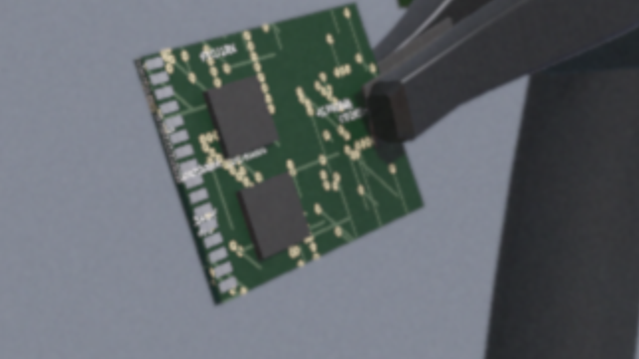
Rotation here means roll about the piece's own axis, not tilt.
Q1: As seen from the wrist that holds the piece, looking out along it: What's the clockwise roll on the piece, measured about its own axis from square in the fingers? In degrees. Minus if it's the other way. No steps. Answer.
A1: 12.2
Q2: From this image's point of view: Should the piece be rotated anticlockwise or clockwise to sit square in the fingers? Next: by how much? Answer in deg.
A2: 12.2° clockwise
